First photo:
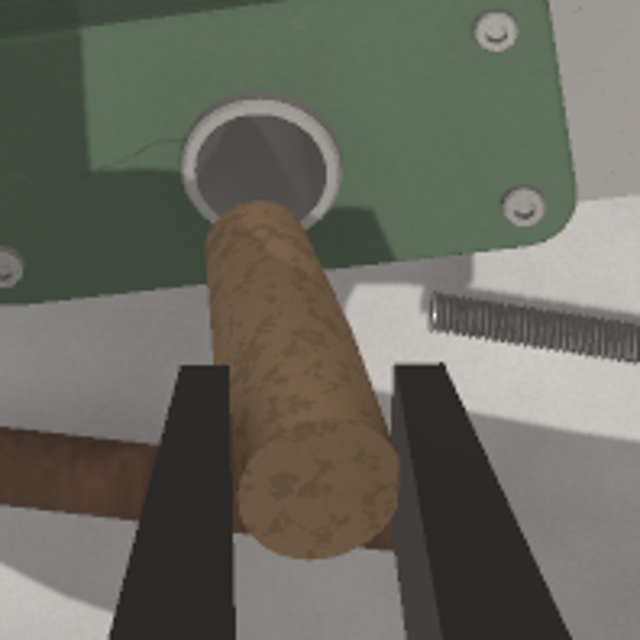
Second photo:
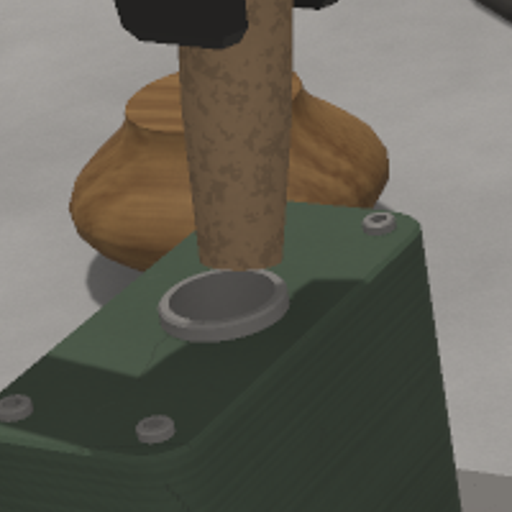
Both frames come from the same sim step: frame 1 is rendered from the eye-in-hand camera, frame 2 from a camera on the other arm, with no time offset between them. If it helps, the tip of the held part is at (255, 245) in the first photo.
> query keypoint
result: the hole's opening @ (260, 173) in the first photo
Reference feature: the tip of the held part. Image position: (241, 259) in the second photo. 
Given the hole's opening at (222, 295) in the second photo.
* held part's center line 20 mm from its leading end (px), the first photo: (289, 371)
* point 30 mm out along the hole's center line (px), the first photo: (238, 357)
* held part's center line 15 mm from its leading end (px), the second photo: (237, 135)
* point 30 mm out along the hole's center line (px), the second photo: (176, 63)
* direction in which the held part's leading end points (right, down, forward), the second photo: [-0.01, 0.92, 0.40]
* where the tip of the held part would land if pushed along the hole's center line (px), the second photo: (249, 302)
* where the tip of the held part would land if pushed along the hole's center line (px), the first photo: (258, 213)
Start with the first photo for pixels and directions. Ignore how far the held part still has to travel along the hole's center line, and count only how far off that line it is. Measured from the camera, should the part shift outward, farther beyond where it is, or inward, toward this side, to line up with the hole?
Inward
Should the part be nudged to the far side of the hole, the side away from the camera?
No
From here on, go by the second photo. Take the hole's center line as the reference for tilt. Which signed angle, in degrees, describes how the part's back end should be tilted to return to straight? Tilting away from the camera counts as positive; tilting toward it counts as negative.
-8.6°
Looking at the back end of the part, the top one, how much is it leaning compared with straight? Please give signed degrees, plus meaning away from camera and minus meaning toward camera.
+8.6°
